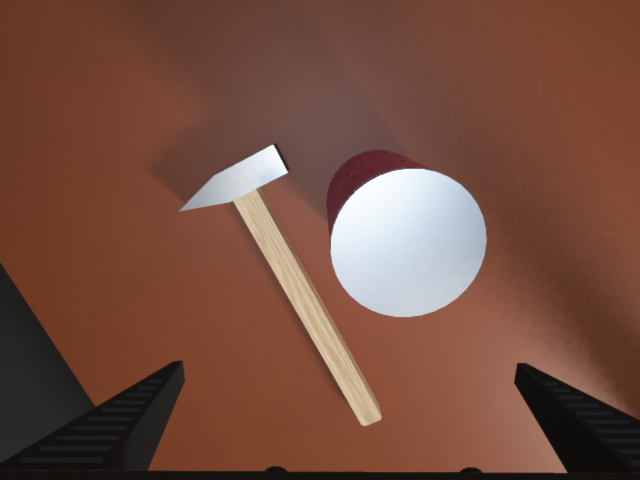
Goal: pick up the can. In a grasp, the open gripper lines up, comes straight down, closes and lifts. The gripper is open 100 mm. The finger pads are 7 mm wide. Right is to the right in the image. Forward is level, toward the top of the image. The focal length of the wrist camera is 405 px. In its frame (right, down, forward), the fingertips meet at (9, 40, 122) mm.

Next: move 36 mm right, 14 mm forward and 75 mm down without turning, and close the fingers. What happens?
The fingers miss it, and close on air.

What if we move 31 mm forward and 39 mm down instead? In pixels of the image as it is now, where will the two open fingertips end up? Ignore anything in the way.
(209, 236) and (478, 239)

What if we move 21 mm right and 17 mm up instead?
(243, 408) and (624, 411)

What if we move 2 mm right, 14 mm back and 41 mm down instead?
(224, 338) and (468, 340)

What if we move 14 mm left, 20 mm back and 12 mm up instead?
(129, 455) and (475, 457)

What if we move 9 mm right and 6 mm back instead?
(216, 388) and (542, 390)

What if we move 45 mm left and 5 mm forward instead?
(30, 356) and (367, 358)

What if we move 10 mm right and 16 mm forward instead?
(214, 323) and (558, 325)

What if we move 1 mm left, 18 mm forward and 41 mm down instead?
(211, 265) and (470, 267)
